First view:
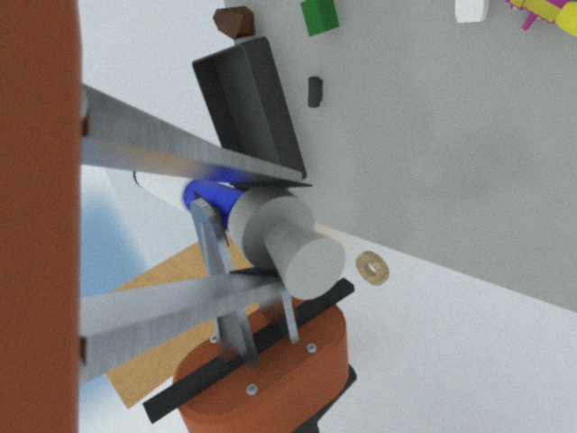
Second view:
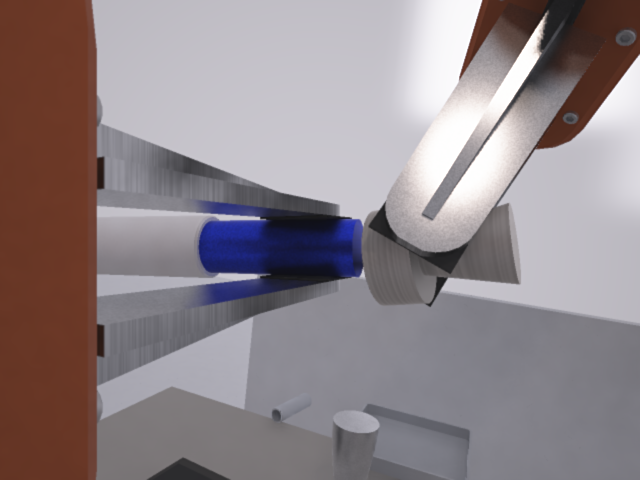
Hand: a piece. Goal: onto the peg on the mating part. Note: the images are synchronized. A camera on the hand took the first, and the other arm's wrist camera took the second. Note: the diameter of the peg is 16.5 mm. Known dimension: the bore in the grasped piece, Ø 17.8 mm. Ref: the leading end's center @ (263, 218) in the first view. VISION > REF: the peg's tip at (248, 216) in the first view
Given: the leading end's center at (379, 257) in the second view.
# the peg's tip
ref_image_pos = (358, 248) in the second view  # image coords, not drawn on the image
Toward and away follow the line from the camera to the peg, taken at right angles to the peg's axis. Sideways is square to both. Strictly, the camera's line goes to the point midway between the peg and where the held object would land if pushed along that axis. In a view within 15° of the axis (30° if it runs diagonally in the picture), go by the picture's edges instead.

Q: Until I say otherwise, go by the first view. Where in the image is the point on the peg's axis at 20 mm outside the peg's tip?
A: (278, 229)
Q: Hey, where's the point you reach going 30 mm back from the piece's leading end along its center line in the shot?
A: (308, 261)
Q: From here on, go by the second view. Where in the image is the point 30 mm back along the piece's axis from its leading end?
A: (494, 245)
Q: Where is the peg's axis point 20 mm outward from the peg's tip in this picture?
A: (431, 248)
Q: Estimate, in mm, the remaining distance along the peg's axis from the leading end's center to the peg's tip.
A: 6.0 mm
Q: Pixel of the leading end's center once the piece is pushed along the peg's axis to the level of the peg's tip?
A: (358, 257)
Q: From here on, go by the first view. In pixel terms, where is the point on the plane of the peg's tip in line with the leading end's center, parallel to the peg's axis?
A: (255, 215)
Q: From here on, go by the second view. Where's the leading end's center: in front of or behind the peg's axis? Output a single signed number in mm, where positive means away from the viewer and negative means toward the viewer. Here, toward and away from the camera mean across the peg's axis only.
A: -0.5
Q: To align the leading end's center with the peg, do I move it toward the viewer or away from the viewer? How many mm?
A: Away, 0.5 mm
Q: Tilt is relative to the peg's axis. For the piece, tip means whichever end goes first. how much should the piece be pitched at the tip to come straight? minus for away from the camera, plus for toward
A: +11°
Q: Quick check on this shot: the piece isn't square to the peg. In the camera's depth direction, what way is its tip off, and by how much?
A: Away from the camera, 11°
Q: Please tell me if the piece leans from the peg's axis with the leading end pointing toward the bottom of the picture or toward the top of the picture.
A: Down
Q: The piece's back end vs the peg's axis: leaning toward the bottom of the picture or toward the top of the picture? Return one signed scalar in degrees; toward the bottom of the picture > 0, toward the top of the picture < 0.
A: -7
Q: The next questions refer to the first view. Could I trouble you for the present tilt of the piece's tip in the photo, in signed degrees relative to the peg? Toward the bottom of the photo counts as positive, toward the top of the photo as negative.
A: -12°
